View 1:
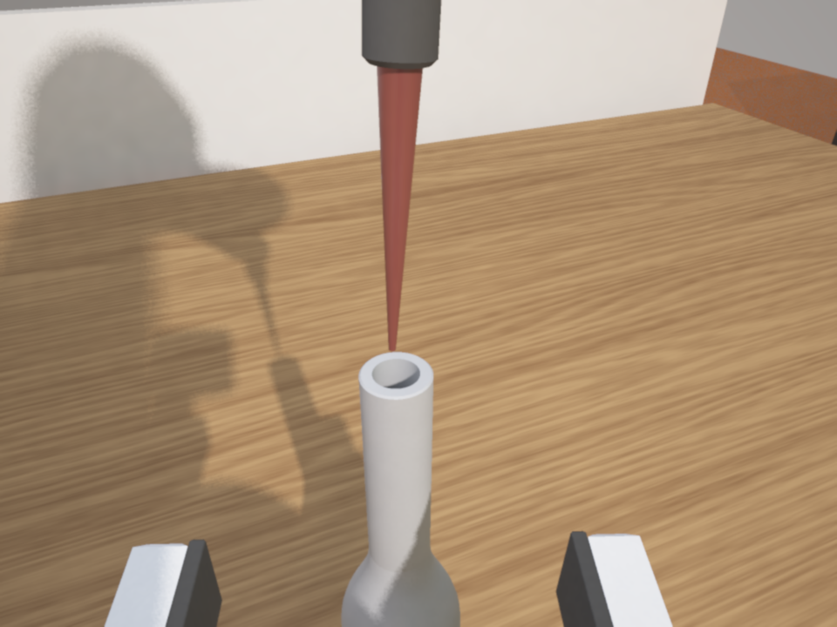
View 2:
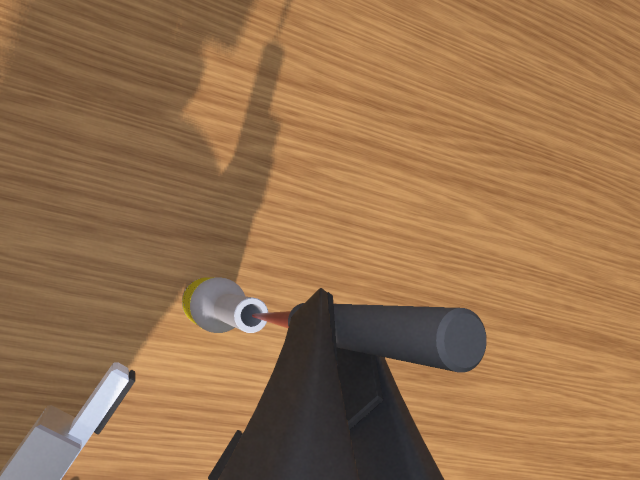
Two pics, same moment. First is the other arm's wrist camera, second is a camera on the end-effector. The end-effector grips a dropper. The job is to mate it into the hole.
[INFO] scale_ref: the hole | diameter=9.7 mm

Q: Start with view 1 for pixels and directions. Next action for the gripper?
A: Swing the dropper's rear end 2.4° left and 3.8° toward the camera, pivoting on its tip. Then guide it straight in.
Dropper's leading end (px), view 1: (392, 349)
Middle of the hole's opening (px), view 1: (396, 373)
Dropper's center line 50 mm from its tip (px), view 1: (399, 82)
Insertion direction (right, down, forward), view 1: [0.00, 0.84, 0.55]
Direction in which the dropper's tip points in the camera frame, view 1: [-0.04, 0.87, 0.49]
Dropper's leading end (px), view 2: (253, 315)
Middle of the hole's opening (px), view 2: (251, 315)
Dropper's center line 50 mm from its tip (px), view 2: (300, 321)
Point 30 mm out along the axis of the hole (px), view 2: (270, 321)
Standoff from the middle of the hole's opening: 6 mm
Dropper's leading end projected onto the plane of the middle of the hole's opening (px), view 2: (250, 314)
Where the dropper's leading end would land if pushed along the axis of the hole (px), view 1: (392, 373)
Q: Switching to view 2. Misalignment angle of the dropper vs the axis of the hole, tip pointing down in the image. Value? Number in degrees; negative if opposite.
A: 1.9
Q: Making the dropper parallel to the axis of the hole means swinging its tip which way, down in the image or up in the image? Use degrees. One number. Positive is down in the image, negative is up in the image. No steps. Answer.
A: -1.9
